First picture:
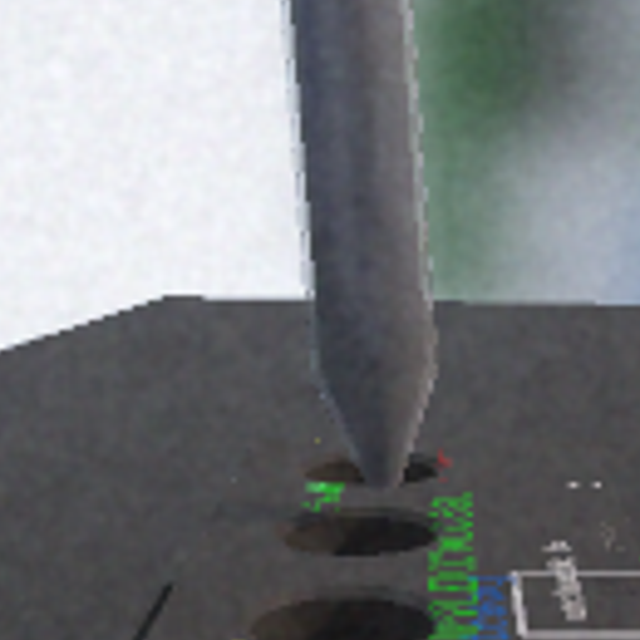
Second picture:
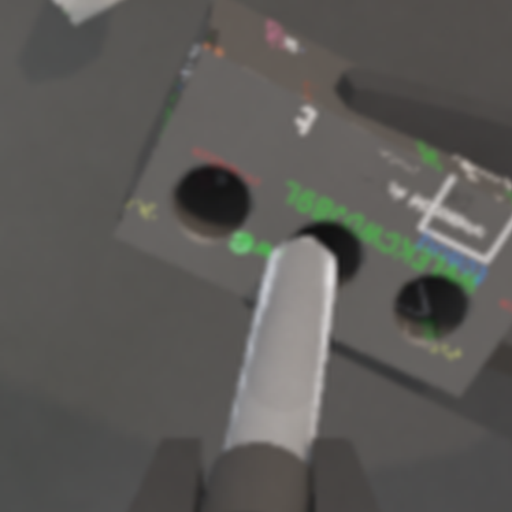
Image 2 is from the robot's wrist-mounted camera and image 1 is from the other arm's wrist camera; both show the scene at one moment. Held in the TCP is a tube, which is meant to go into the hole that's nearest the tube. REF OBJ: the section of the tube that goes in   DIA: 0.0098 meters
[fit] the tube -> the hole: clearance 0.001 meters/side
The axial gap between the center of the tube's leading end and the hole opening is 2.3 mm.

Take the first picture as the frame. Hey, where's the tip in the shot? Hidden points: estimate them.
(383, 486)
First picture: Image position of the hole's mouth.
(359, 529)
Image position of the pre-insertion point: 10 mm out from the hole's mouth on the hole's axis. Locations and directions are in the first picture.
(357, 402)
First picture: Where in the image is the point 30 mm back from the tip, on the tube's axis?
(353, 95)
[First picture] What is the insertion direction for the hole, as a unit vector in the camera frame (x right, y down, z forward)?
[0.00, 0.97, 0.26]
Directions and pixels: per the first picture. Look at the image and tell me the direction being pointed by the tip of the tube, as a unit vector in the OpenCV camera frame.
[0.07, 0.98, 0.19]
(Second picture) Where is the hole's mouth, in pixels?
(324, 258)
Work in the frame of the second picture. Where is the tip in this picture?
(306, 244)
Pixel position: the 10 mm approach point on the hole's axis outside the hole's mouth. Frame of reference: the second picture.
(327, 286)
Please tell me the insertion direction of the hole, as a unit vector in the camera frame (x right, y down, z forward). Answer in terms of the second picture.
[0.01, -0.51, 0.86]
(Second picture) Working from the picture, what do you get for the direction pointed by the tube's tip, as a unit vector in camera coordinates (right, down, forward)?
[0.11, -0.53, 0.84]
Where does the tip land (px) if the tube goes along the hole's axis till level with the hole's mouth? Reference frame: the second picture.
(305, 238)
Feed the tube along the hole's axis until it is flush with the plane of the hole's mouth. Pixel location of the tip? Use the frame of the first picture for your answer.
(383, 514)
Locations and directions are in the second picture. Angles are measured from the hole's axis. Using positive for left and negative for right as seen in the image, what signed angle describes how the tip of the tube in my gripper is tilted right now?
-6°
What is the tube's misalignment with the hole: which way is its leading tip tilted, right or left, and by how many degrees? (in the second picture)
Right, 6 degrees
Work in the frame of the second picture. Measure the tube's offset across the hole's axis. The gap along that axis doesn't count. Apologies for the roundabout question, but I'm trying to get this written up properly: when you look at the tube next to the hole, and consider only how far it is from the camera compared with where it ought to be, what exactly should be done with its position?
Move it farther from the camera
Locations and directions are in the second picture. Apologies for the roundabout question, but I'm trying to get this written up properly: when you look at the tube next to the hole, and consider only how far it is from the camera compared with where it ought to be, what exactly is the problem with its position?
It's too close to the camera
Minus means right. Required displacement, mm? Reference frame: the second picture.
-2.7 mm
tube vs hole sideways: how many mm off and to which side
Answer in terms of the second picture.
2.7 mm, left
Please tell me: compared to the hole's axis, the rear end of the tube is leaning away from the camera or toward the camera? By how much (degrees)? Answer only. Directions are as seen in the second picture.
Away, 1 degree
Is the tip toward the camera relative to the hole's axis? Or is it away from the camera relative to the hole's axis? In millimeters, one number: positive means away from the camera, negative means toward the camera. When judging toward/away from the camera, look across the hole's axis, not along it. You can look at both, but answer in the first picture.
4.2
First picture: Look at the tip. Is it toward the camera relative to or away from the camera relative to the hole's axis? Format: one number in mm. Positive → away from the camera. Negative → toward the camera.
4.2
